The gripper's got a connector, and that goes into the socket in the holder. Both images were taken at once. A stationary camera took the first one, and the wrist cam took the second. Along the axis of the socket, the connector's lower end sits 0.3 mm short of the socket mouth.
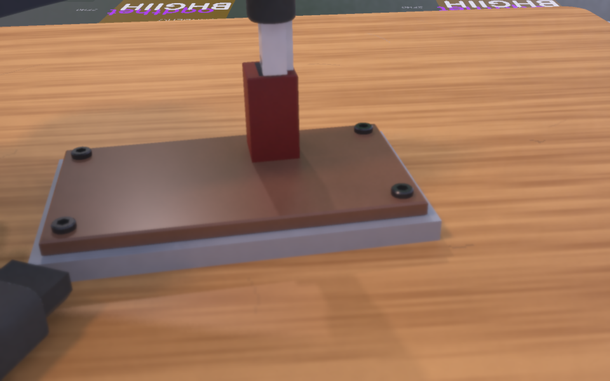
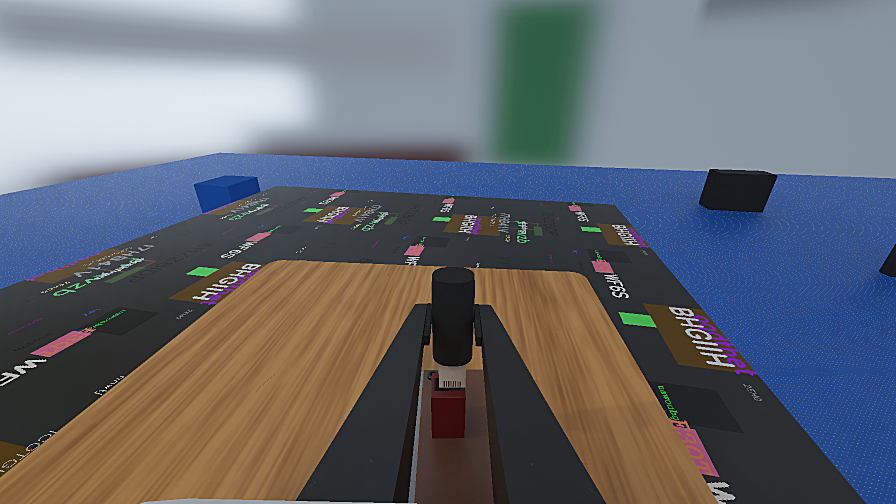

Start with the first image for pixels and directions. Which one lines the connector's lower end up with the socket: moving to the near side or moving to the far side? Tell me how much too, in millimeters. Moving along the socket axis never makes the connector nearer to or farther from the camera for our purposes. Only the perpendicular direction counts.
2 mm to the far side

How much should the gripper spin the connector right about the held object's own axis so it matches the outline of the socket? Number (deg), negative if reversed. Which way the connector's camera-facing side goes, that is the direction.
2

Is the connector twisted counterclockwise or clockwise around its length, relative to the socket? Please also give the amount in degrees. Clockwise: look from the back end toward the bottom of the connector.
2 degrees clockwise

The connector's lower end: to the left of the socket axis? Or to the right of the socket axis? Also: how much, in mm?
1 mm right

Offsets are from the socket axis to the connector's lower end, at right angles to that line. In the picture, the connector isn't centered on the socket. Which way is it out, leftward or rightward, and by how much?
Rightward, 1 mm
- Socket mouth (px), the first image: (269,68)
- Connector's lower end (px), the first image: (273,68)
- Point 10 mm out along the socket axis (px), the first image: (267,33)
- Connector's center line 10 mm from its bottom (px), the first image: (271,34)
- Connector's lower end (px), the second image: (452,382)
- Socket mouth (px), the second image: (448,384)
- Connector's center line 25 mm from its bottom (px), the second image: (452,337)
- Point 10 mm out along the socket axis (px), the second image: (448,367)
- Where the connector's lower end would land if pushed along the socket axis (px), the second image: (452,382)
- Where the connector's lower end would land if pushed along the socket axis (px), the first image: (273,70)

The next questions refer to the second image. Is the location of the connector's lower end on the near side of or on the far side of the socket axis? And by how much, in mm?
1 mm to the far side

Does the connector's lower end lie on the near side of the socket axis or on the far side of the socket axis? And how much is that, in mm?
1 mm to the far side
